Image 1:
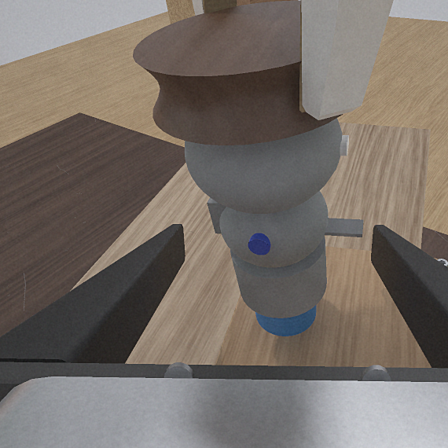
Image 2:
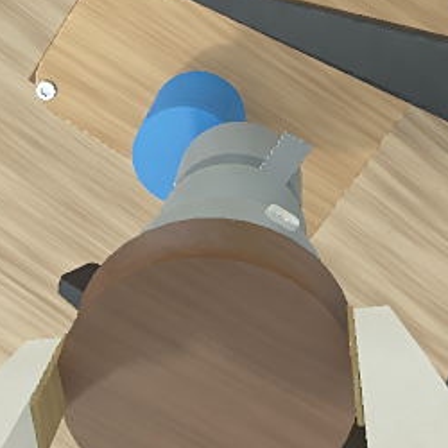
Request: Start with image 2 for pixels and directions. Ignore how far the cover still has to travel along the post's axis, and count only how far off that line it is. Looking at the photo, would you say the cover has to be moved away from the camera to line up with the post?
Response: No

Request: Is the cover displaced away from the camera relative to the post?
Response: Yes

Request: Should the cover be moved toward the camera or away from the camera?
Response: toward the camera

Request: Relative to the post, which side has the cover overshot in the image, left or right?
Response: Right

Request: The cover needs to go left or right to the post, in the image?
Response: Left

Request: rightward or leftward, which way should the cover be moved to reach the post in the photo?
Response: leftward

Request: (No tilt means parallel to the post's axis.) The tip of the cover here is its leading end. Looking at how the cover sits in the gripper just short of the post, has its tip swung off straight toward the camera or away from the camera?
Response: Its tip has swung 3.0° toward the camera.
